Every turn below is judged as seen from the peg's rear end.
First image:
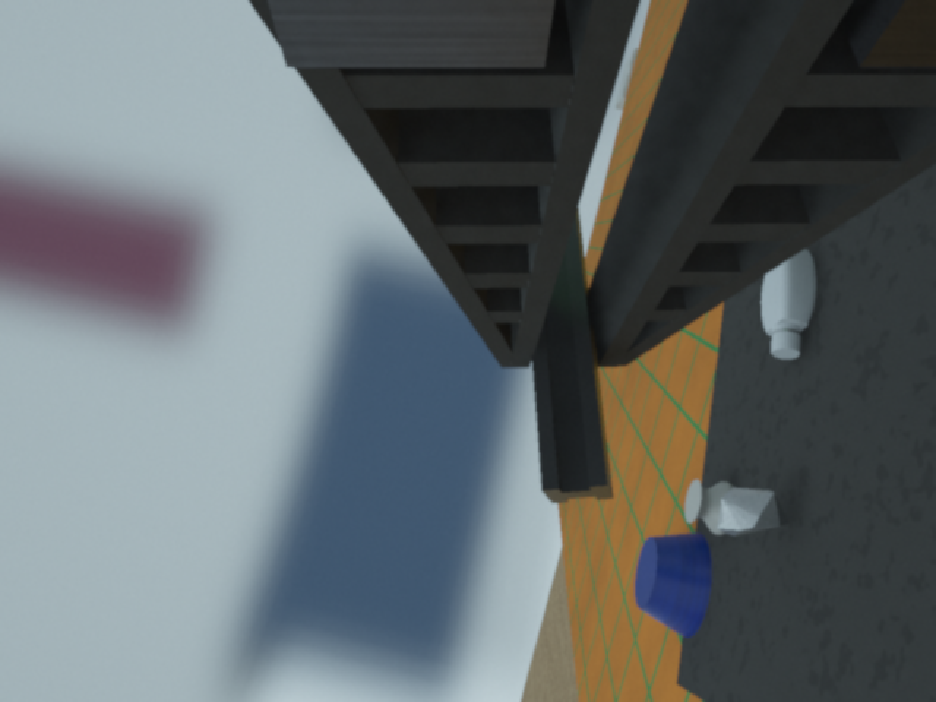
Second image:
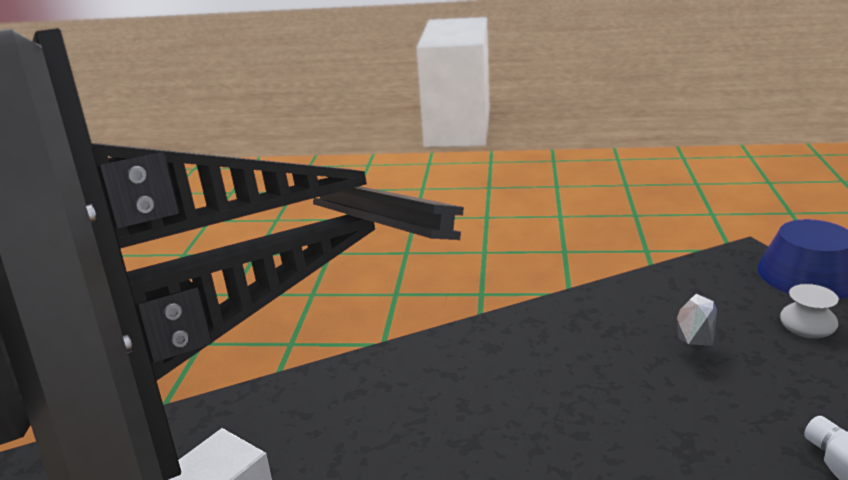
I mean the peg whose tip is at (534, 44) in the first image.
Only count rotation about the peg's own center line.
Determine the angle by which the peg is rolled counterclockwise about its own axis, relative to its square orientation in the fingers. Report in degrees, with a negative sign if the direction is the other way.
18
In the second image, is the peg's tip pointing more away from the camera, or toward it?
toward
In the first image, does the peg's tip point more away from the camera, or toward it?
away
